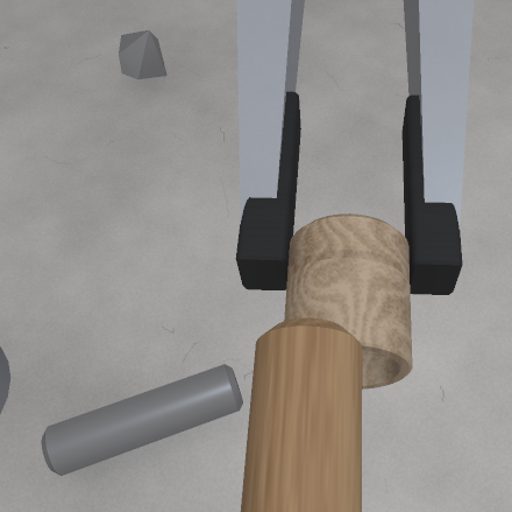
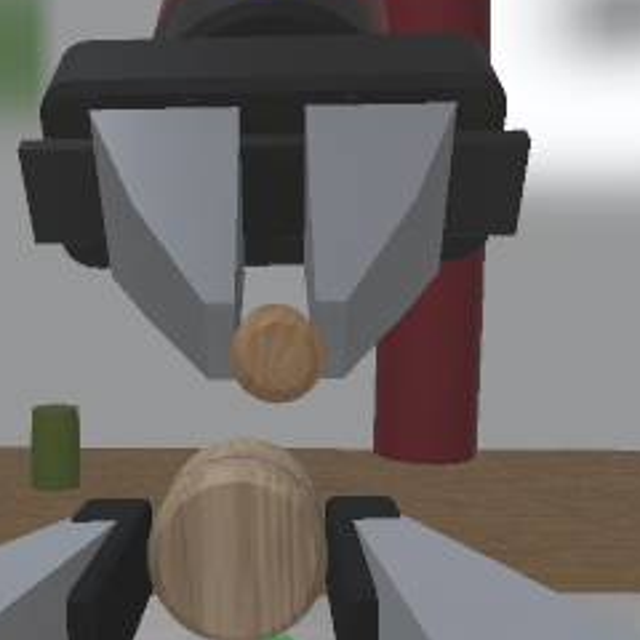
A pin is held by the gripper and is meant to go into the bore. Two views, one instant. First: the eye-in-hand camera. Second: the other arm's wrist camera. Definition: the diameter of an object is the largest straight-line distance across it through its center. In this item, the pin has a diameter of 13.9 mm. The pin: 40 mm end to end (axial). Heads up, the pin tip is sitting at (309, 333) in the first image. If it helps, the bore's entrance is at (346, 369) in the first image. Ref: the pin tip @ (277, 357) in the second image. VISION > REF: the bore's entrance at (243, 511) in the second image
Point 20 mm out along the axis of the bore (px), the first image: (343, 499)
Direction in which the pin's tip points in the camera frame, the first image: [0.02, -0.86, 0.52]
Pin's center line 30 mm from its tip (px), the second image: (275, 344)
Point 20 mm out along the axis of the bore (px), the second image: (247, 482)
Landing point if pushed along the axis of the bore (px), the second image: (277, 358)
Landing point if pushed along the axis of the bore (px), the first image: (310, 311)
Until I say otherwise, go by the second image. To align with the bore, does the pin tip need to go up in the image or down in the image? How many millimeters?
Down, 21.7 mm
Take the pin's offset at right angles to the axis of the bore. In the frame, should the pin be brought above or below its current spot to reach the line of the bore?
Below
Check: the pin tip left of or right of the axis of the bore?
Right
